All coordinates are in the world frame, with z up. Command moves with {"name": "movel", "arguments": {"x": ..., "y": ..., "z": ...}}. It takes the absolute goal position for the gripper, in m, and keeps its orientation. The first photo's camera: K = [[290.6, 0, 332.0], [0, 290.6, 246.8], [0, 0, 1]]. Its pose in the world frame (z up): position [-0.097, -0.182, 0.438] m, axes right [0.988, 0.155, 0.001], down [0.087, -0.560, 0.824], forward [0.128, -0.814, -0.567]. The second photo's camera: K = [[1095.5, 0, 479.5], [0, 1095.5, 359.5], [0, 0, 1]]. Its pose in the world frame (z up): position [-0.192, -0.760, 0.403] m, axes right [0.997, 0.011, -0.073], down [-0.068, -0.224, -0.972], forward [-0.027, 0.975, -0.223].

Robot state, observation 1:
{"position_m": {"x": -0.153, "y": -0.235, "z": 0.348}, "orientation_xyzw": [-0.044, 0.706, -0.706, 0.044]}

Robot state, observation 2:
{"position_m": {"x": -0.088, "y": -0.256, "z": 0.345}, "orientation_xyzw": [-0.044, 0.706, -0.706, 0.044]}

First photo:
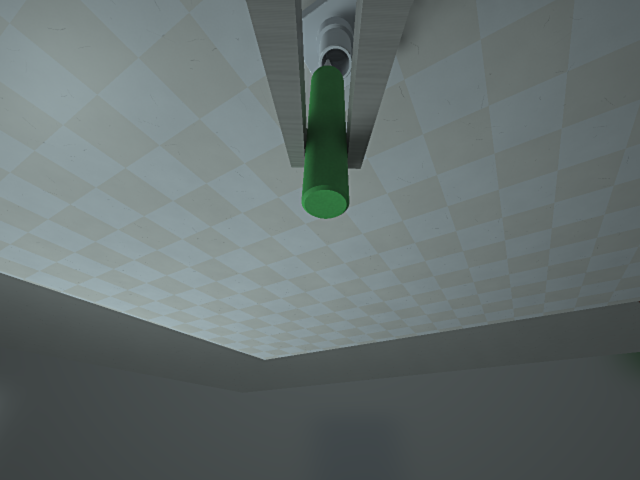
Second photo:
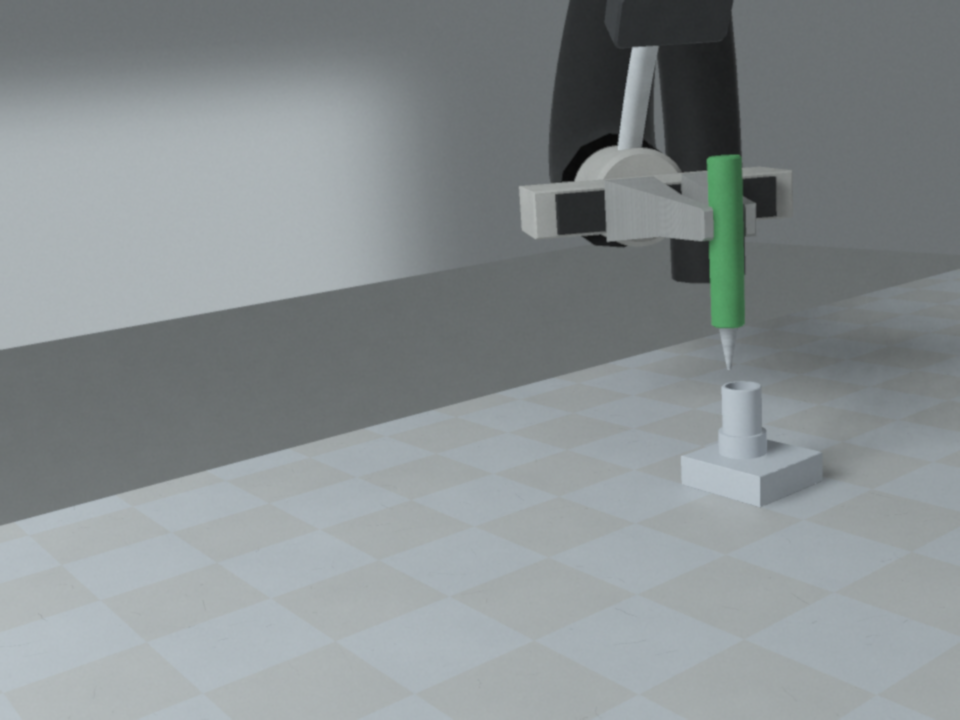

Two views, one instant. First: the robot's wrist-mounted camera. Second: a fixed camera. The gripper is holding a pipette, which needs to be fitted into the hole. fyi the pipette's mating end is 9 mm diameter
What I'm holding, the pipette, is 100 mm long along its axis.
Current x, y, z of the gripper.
{"x": -0.088, "y": -0.256, "z": 0.345}
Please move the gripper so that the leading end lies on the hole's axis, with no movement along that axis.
{"name": "movel", "arguments": {"x": -0.083, "y": -0.260, "z": 0.345}}
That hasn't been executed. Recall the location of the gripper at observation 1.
{"x": -0.153, "y": -0.235, "z": 0.348}
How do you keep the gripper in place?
{"name": "movel", "arguments": {"x": -0.088, "y": -0.256, "z": 0.345}}
